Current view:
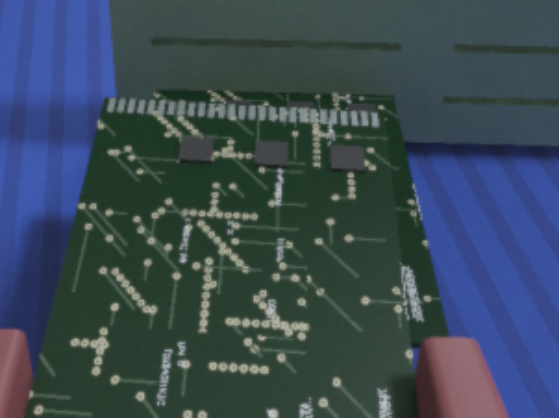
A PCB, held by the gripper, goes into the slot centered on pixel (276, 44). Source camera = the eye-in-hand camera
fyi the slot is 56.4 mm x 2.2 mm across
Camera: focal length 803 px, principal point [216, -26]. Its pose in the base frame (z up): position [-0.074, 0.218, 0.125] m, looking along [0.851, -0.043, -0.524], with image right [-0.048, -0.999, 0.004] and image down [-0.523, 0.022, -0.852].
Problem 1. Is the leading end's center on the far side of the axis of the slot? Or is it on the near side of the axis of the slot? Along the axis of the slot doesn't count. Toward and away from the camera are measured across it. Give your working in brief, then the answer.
Leading end at [242, 106], slot at [276, 44]
Gap along the axis ≈ 23.0 mm
Pushed straight in, it lands at [243, 38]
Its miss has a component of 6.2 px to the near side
Scale that way ≈ 3.59 px/mm
Offset = 6.2 / 3.59 = 1.7 mm
So: Near side

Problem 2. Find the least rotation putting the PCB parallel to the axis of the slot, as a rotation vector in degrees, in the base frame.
[1, 7, 2]

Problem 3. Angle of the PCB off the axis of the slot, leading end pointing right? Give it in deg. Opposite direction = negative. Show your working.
Leading end at [242, 106]
50 mm back along its center line: [226, 353]
If it were straight, that would be at [240, 332]
The difference has a component of 16.0 px left
At about 6.7 px/mm, that's 16.0 / 6.7 = 2.4 mm
Its tail end leans asin(2.4 / 50) = 3° that way, so its leading end points right
So: 3

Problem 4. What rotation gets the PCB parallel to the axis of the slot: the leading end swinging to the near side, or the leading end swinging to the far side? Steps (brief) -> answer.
If it were straight, the PCB would be seen about 41° from end-on
It's seen about 48° from end-on
Its tail end leans 48 - 41 = 7° to the far side, so its leading end points to the near side
So: Far side

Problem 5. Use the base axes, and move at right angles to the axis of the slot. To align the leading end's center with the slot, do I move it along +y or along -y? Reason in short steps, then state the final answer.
Move right ≈ 7.3 mm, along [-0.08, -1.00, 0.05]
Move to the far side ≈ 1.7 mm, along [0.00, -0.05, -1.00]
y: 7.3 × -1.0 + 1.7 × -0.05 = -7.4 mm
So: -y

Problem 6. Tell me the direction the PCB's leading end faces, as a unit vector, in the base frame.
[0.99, -0.12, 0.12]
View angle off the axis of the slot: 37°
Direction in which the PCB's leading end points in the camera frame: [0.08, -0.62, 0.78]
